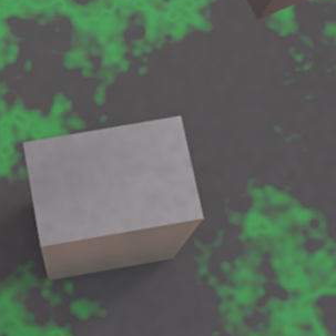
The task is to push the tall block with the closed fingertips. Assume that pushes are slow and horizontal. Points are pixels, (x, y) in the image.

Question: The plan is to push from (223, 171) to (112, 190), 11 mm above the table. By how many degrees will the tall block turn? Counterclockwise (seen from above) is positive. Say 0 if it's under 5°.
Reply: 14
